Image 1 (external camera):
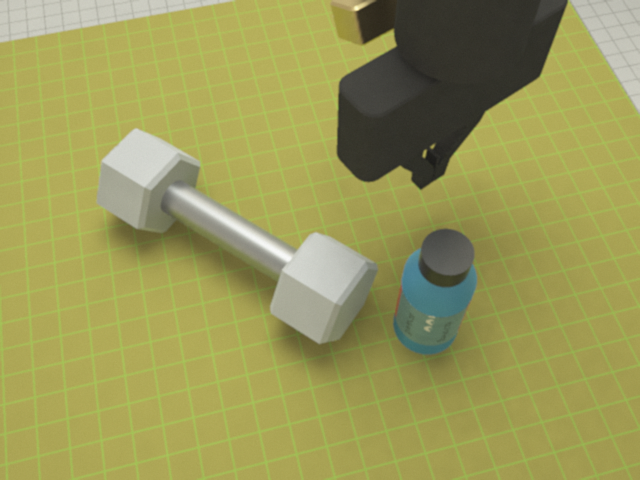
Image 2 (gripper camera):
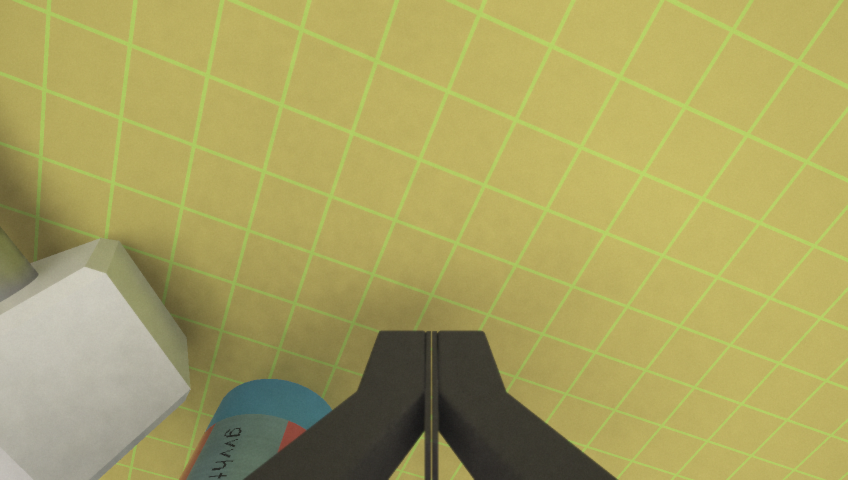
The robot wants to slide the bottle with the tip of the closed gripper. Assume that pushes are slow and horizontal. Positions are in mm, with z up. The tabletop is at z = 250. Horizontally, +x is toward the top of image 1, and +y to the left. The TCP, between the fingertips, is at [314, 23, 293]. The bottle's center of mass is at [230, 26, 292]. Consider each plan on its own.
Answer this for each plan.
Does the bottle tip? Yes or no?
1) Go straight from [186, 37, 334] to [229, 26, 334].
Yes
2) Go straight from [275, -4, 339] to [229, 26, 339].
Yes
